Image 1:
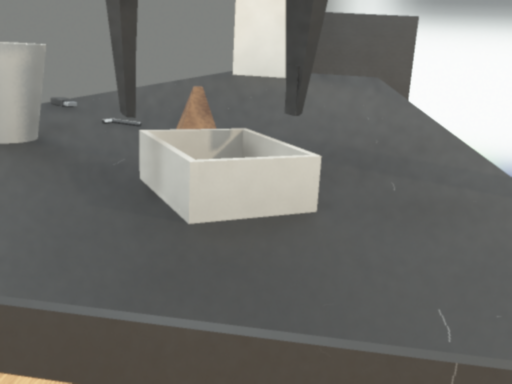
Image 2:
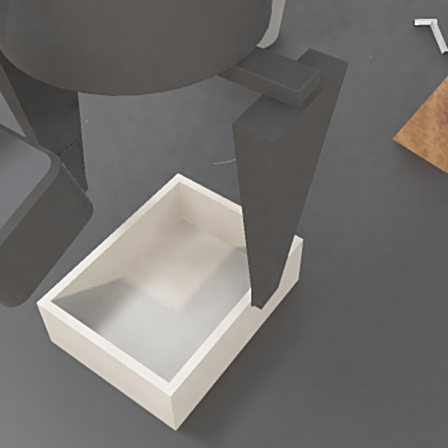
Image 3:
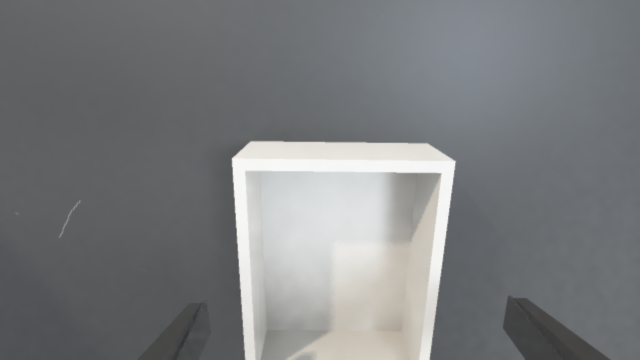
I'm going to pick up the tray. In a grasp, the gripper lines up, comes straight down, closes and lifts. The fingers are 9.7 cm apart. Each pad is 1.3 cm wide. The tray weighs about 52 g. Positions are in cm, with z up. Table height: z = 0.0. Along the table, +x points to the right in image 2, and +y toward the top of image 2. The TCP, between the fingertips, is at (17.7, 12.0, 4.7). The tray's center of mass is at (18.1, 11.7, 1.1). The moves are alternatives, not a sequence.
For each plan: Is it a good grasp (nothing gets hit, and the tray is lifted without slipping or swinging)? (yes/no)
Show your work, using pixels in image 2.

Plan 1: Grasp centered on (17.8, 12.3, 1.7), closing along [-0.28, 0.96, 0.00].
Open fingertips: (149, 205) and (198, 368)
Their height above the table: 1.7 cm
Way in: a finger hits the tray at (211, 348).
Answer: no

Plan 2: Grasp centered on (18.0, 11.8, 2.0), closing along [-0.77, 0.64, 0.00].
Open fingertips: (101, 232) and (259, 341)
Their height above the table: 2.0 cm
Way in: clear.
The fingers overlap it by 1.1 cm from their tips.
Width at the pads: 7.3 cm
Once gripped, the pads press on it head-on.
Weight: about 52 g
Center of mass: (177, 295), 0.2 cm horizontally from the middle of where it's gripped
The pads can hold that.
Answer: yes

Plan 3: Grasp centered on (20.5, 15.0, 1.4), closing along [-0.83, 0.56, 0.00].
Open fingertips: (151, 198) and (314, 282)
Their height above the table: 1.4 cm
Way in: clear.
The fingers overlap it by 1.8 cm from their tips.
Width at the pads: 7.3 cm
Once gripped, the pads press on it head-on.
Weight: about 52 g
Center of mass: (177, 295), 4.3 cm horizontally from the middle of where it's gripped
The pads can hold that.
Answer: yes
